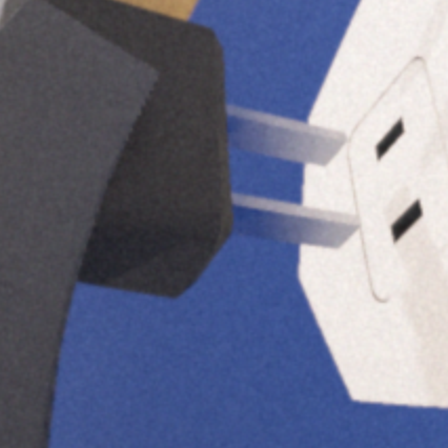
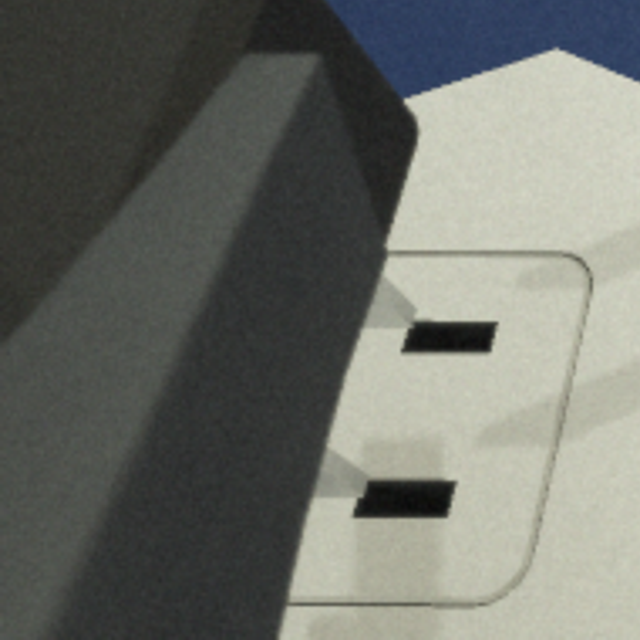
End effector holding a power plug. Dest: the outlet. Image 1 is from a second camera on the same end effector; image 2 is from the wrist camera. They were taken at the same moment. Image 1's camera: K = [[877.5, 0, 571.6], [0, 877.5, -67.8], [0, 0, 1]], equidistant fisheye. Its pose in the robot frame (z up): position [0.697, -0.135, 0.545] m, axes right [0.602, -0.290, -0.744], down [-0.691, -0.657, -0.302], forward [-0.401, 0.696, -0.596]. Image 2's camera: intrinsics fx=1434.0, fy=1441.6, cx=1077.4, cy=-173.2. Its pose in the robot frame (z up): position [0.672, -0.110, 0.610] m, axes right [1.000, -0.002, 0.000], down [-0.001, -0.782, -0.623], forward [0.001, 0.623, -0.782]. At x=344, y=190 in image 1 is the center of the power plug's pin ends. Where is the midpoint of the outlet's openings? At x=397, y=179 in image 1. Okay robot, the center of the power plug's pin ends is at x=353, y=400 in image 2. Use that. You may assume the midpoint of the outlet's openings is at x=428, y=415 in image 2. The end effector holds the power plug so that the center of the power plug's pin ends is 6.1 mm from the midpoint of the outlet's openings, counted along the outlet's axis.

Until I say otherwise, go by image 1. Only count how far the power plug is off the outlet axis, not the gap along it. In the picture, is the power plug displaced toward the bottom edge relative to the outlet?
Yes
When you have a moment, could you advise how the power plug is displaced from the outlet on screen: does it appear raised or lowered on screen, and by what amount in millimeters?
Lowered, 2.7 mm
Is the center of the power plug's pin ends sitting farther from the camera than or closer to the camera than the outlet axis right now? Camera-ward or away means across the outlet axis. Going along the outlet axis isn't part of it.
farther
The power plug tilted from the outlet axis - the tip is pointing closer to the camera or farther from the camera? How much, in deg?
0°
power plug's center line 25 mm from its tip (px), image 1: x=157, y=152
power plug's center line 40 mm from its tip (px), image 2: x=74, y=180
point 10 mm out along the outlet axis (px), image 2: x=382, y=375
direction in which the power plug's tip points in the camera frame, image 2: [0.00, 0.62, 0.78]
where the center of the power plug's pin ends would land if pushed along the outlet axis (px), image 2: x=382, y=424
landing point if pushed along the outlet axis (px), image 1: x=385, y=197
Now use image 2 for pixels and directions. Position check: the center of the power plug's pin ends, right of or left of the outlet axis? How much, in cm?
left, 0.36 cm
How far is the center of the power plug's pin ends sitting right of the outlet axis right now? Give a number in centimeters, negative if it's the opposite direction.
-0.36
